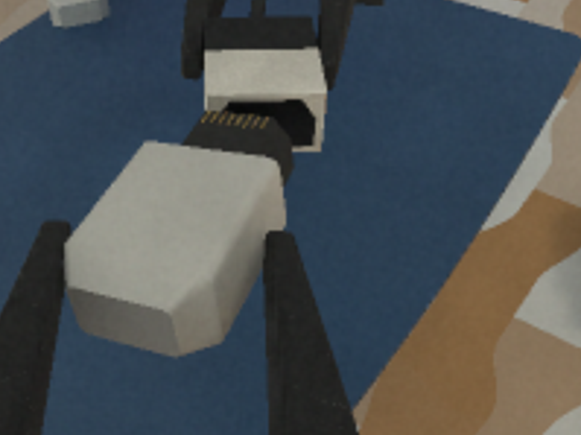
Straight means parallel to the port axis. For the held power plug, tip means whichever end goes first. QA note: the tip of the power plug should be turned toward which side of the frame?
Left

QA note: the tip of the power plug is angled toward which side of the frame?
Right

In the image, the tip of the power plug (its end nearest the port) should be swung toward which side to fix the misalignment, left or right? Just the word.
left

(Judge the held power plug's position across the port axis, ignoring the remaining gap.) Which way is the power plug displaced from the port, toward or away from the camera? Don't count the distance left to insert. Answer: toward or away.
toward

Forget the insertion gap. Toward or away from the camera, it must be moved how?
Away from the camera

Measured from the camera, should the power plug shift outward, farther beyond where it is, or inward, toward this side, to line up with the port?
Outward

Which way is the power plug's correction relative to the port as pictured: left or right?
Right

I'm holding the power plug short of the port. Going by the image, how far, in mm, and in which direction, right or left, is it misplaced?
4.3 mm, left

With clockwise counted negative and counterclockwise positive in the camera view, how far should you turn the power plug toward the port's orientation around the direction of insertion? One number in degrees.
-10°
